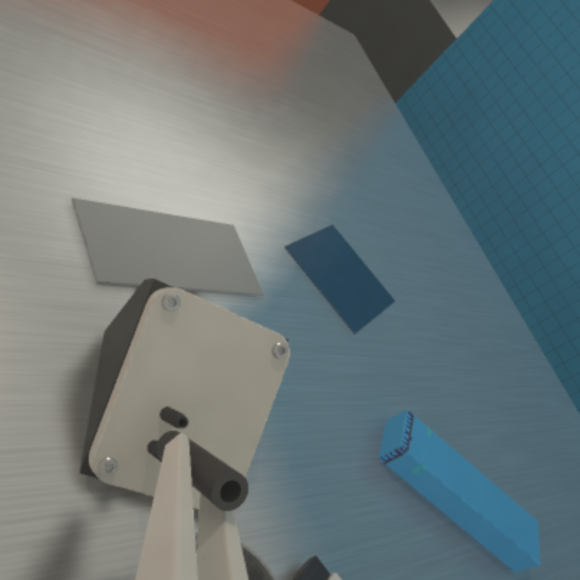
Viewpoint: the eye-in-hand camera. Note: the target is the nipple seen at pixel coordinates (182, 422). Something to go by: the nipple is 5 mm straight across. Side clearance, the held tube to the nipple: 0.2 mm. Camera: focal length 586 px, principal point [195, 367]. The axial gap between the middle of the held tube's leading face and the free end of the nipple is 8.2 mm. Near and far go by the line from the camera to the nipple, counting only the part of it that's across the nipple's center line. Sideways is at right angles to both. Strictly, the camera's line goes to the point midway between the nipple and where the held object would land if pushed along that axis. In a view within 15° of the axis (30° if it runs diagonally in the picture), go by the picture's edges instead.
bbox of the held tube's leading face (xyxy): [155, 430, 186, 461]
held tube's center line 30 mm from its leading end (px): [216, 480]
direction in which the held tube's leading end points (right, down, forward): [-0.40, -0.15, 0.90]
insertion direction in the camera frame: [-0.39, -0.11, 0.92]
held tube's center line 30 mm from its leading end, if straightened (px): [214, 475]
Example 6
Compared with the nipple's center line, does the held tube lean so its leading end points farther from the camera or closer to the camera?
closer
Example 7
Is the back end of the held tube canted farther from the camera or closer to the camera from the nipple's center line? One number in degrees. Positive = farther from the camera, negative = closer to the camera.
2
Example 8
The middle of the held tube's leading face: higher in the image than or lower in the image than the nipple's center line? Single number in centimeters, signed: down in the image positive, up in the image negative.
0.77
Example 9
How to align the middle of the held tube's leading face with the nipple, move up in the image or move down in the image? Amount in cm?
up, 0.77 cm
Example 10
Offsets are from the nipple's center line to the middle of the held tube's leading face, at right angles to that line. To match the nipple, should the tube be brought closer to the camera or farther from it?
Farther
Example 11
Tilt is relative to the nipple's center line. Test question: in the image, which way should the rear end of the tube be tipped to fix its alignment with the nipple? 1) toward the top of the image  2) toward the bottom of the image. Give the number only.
1
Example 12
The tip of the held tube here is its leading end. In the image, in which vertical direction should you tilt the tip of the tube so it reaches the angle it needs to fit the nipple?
Down
